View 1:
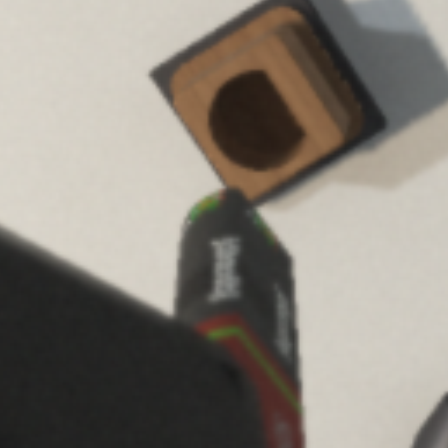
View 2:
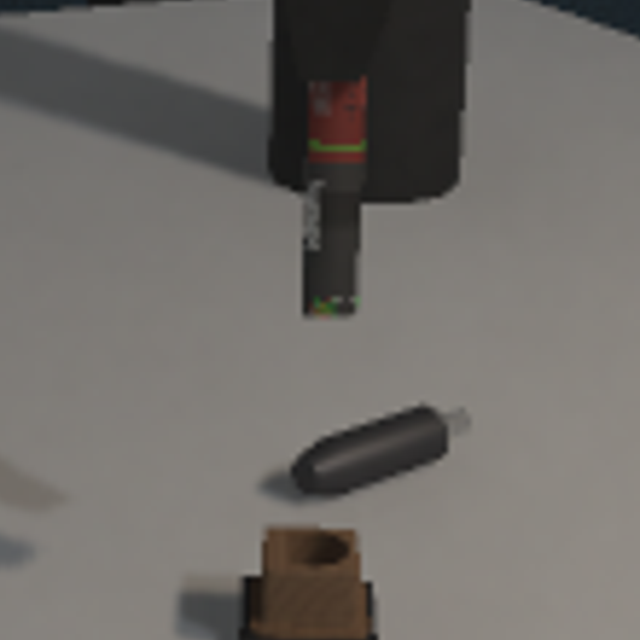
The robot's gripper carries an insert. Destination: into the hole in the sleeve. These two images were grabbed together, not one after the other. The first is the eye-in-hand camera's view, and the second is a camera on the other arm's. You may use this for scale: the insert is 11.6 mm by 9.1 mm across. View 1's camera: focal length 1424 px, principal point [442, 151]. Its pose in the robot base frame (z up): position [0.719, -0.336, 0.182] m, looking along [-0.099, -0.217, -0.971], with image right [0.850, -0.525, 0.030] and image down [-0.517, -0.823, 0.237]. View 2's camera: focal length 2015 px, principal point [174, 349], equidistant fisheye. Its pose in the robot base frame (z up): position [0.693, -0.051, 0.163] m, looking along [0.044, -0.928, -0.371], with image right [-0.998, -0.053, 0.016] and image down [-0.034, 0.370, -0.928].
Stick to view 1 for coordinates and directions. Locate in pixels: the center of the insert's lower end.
[239, 240]
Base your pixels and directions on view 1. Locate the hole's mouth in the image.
[260, 120]
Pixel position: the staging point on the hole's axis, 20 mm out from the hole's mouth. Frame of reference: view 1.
[243, 158]
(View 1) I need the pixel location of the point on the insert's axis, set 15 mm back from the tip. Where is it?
[238, 315]
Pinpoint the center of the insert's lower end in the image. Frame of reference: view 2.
[321, 311]
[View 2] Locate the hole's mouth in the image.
[311, 548]
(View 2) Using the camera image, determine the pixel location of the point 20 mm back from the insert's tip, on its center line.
[326, 190]
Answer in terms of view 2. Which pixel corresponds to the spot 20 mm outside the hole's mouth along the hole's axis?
[316, 442]
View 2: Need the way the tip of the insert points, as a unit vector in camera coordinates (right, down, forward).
[-0.03, 0.98, 0.19]
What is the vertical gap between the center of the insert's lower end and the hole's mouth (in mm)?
42 mm
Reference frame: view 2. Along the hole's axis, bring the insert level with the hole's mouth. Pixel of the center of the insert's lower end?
[310, 539]
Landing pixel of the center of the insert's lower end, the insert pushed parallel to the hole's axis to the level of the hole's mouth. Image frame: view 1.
[274, 141]
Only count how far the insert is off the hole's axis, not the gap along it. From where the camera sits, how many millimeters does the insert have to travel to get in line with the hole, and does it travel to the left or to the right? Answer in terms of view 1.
2 mm, to the left
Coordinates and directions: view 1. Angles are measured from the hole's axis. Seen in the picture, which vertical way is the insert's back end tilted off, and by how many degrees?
Down, 9°
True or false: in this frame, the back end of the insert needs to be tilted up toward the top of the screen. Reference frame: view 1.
True
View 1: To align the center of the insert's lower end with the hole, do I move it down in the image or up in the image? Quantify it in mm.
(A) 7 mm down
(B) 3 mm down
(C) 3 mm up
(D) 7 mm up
C
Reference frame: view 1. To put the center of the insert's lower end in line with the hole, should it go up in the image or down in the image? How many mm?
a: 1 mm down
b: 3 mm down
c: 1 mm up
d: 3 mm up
d
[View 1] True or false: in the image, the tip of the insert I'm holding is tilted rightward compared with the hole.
False
